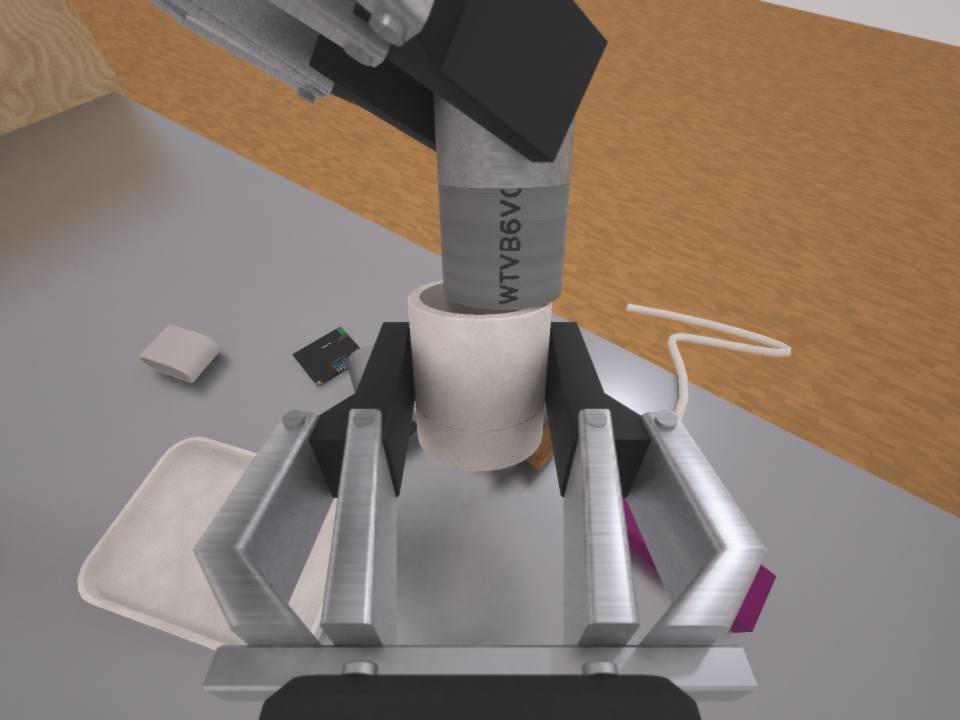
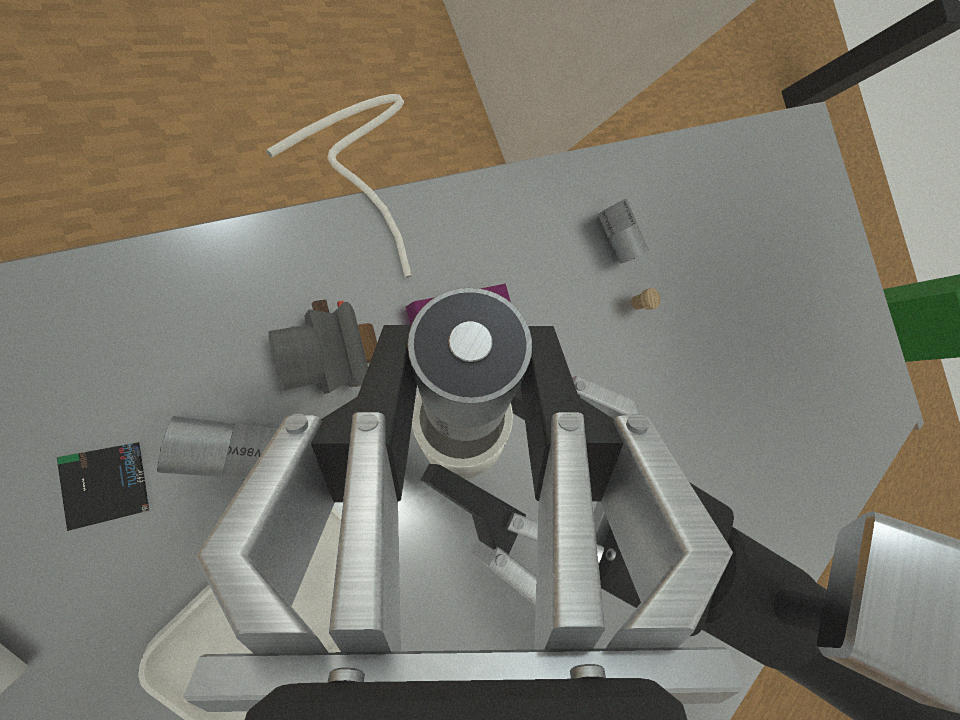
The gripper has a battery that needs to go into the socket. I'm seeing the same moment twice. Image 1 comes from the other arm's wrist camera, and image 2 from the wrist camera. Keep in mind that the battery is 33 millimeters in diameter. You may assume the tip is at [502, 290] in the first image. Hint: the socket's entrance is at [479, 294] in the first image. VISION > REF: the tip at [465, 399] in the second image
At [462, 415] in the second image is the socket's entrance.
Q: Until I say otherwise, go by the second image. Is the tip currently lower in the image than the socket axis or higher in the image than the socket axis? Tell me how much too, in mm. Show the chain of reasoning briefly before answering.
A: Tip at [465, 399], socket at [462, 415]
Gap along the axis ≈ 0.6 mm
Pushed straight in, it lands at [465, 399]
Its miss has a component of 15.7 px toward the top of the picture
Scale that way ≈ 2.46 px/mm
Offset = 15.7 / 2.46 = 6.4 mm
Final answer: higher, 6.4 mm
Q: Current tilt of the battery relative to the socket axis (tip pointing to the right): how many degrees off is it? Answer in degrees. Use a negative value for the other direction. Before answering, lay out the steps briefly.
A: Tip at [465, 399]
50 mm back along its center line: [469, 356]
If it were straight, that would be at [465, 352]
The difference has a component of 3.6 px to the right
At about 3.47 px/mm, that's 3.6 / 3.47 = 1.0 mm
Its tail end leans asin(1.0 / 50) = 1° that way, so its tip points to the left
Final answer: -1
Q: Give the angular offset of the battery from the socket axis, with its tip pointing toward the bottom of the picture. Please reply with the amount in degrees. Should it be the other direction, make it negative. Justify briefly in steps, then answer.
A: Tip at [465, 399]
50 mm back along its center line: [469, 356]
If it were straight, that would be at [465, 352]
The difference has a component of 3.7 px toward the bottom of the picture
At about 3.23 px/mm, that's 3.7 / 3.23 = 1.1 mm
Its tail end leans asin(1.1 / 50) = 1° that way, so its tip points toward the top of the picture
Final answer: -1
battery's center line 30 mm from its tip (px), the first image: [503, 175]
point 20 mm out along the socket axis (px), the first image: [479, 219]
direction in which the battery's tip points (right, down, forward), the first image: [0.01, 0.89, 0.46]
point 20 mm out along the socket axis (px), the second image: [462, 402]
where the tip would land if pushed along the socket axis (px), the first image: [501, 292]
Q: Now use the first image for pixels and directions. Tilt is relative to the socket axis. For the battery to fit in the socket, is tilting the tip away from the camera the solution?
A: No
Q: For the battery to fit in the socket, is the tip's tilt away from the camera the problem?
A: Yes
